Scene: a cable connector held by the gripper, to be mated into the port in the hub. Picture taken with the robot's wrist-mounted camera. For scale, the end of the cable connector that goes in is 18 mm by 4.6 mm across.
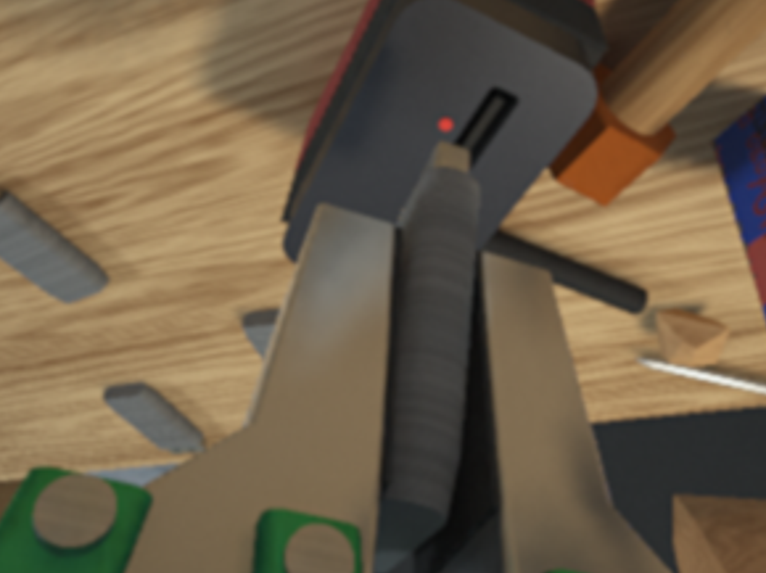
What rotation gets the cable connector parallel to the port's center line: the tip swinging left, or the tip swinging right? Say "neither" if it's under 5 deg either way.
neither
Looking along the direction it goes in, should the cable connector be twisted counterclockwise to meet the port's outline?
No.
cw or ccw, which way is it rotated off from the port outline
ccw
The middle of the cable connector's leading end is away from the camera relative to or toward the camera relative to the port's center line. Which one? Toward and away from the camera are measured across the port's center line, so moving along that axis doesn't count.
Toward
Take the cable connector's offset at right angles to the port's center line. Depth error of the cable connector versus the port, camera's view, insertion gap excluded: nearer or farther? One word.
nearer
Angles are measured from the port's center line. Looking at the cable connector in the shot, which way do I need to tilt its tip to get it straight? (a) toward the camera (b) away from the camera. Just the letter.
b
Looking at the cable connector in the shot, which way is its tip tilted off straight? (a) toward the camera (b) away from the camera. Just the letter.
a
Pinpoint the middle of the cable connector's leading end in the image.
[430, 192]
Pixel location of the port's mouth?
[475, 137]
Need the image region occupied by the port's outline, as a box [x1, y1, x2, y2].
[433, 83, 522, 184]
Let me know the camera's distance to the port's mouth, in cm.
11.2 cm
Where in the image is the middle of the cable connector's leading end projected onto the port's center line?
[477, 211]
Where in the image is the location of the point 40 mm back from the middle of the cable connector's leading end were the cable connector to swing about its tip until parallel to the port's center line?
[415, 453]
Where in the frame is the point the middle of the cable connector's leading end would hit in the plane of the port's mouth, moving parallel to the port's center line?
[434, 119]
